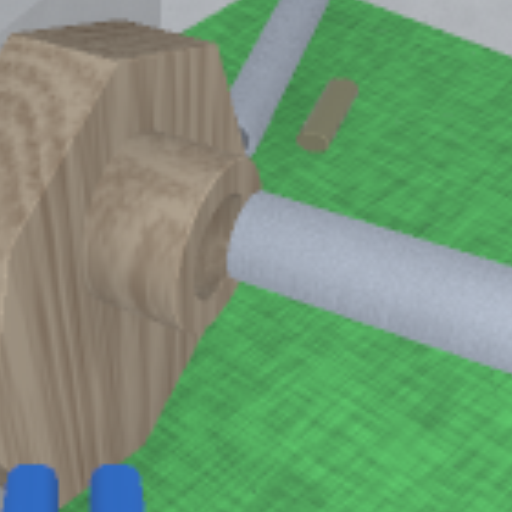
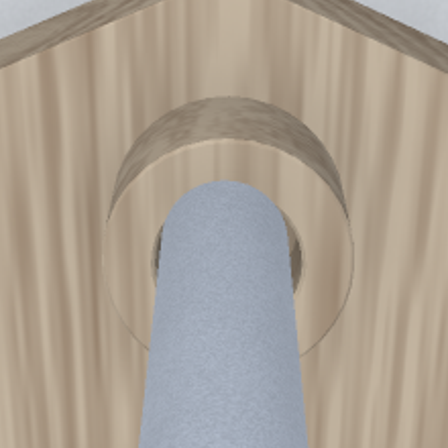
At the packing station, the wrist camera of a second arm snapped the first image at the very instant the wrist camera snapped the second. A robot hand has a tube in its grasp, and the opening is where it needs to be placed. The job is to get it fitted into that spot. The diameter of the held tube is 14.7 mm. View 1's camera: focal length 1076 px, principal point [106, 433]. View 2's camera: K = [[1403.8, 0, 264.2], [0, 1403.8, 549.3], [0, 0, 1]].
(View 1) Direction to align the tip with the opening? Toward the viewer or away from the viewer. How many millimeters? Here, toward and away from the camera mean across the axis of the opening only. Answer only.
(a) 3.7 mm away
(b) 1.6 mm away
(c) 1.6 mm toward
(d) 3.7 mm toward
a

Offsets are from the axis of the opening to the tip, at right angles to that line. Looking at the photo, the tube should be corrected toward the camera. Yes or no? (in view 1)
No
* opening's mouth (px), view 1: [220, 248]
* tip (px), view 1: [248, 235]
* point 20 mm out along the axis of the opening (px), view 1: [330, 284]
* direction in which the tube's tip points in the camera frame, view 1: [-0.84, -0.36, 0.39]
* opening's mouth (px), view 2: [228, 265]
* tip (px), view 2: [224, 242]
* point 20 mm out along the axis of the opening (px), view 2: [228, 334]
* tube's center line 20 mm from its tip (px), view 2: [224, 311]
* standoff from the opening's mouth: 5.2 mm
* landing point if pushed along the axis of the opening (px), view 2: [225, 226]
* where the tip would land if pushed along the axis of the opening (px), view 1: [219, 225]

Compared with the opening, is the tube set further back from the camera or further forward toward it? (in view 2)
Further forward
